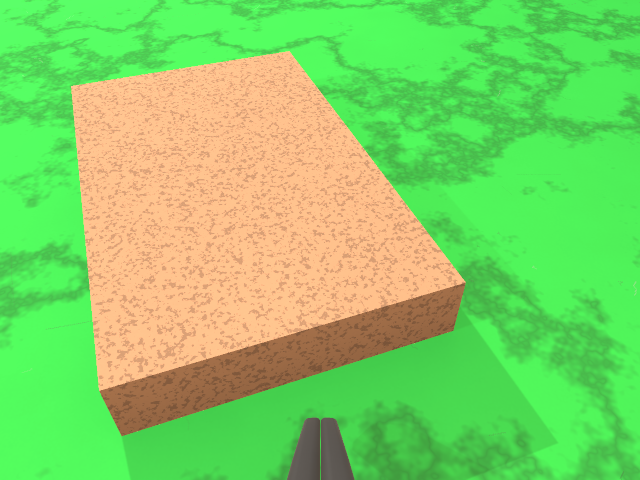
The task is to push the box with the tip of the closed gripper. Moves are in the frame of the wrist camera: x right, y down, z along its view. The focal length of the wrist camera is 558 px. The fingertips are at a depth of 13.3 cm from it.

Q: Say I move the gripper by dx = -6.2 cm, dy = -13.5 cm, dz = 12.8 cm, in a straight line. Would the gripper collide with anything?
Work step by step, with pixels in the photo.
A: Path of the gripper's tip: (320, 429) to (186, 48)
Height above the table: 1.1 cm to 2.3 cm
After 1.9 cm, a finger hits the box at (287, 351).
Answer: Yes.

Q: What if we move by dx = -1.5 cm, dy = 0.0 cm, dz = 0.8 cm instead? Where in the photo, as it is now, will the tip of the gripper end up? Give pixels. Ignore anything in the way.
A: (262, 418)

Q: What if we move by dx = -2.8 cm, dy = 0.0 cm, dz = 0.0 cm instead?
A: (204, 429)

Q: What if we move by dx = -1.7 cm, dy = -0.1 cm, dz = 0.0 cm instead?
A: (250, 424)

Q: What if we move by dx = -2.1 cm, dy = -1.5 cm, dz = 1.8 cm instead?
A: (241, 352)

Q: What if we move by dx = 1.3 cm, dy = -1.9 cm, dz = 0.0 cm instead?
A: (374, 350)
